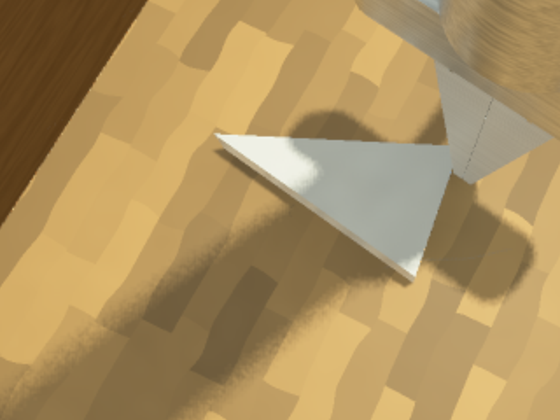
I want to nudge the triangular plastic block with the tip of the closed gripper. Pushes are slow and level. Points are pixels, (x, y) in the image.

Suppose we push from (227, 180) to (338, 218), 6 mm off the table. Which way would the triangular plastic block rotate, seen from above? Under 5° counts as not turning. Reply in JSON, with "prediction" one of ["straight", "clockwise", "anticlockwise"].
{"prediction": "straight"}
